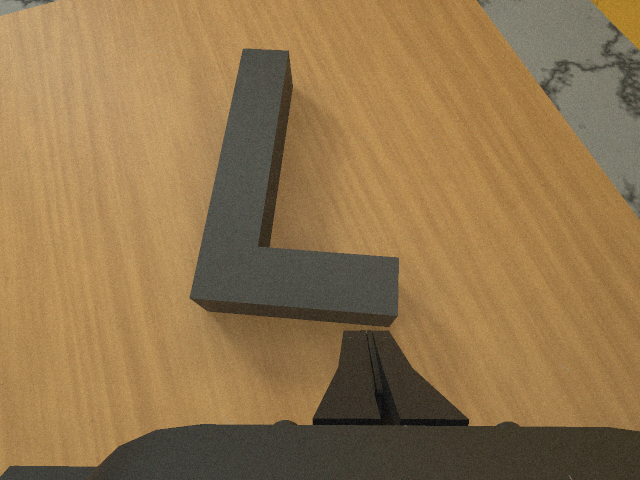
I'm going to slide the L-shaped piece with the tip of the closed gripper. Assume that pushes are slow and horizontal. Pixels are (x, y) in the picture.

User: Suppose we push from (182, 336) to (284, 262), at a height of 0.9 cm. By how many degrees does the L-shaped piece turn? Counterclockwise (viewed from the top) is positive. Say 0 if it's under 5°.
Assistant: 11
